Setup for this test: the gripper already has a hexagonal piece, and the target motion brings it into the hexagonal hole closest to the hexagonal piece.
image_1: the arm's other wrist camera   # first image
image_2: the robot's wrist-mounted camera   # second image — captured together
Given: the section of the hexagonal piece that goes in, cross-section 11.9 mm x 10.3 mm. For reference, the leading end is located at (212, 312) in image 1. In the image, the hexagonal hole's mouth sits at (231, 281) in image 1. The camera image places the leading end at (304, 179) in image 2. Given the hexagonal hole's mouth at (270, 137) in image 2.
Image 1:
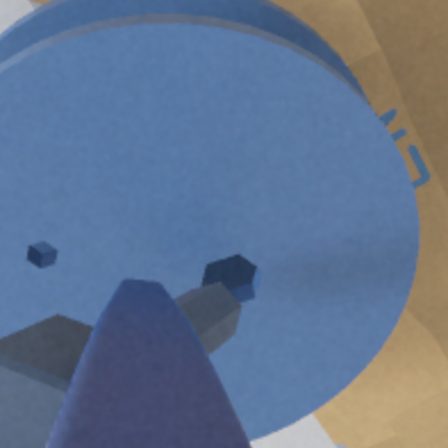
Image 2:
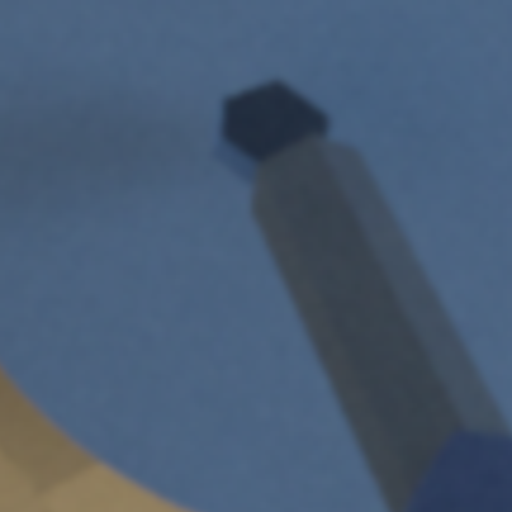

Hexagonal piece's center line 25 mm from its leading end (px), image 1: (162, 346)
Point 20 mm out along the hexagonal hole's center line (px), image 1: (242, 344)
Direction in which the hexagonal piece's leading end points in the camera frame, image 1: [0.41, 0.03, 0.91]
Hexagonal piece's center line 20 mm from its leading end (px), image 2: (381, 333)
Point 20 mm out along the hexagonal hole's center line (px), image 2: (245, 226)
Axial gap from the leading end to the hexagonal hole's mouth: 10.0 mm
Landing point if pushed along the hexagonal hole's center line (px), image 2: (313, 137)
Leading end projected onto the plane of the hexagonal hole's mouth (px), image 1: (208, 281)
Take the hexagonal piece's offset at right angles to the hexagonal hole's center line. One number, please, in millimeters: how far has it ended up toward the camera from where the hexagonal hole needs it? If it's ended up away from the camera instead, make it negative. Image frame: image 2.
+1.2 mm
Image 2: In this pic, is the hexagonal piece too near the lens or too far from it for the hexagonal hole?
Too near
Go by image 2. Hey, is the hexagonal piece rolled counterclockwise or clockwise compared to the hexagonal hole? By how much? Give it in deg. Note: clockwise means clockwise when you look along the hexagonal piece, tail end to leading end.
2° counterclockwise
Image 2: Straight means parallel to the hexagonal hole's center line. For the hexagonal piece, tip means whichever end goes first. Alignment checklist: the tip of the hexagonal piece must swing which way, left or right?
right
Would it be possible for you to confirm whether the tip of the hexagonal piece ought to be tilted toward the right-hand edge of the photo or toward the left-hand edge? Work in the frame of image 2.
It ought to be tilted toward the right-hand edge.
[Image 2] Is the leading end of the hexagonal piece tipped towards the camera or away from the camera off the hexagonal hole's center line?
Towards
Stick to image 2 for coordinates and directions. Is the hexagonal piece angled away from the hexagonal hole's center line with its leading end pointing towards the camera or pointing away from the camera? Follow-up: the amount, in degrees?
16° towards
